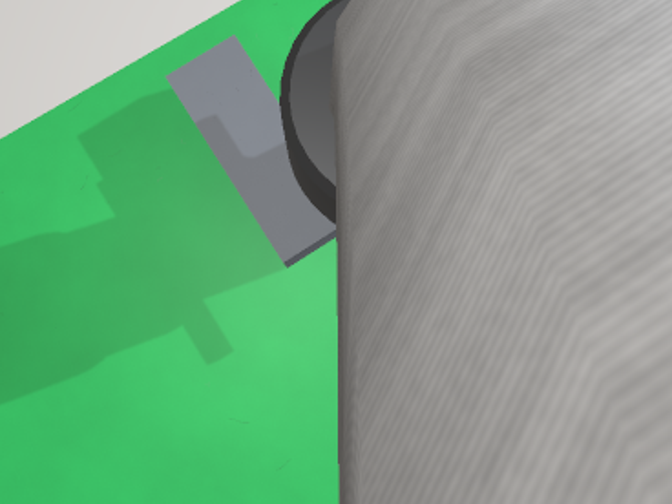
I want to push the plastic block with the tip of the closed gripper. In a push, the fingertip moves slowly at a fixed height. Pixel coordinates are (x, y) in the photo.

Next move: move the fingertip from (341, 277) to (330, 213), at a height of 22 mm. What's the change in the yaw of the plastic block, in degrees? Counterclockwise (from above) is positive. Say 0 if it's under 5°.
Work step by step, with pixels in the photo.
In the photo, it goes mostly up.
The center of mass is at (262, 157).
The push's line passes right of the center of mass.
Pushing up, right of the center of mass, turns it counterclockwise.
Answer: 9
